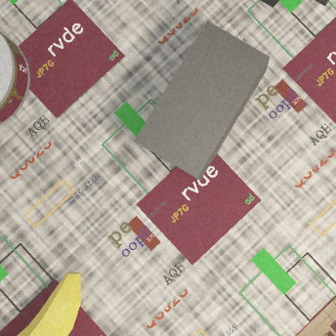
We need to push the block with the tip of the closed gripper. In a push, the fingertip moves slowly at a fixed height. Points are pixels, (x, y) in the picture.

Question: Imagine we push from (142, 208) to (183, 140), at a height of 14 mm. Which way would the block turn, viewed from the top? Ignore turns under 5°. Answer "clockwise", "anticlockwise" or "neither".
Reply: neither
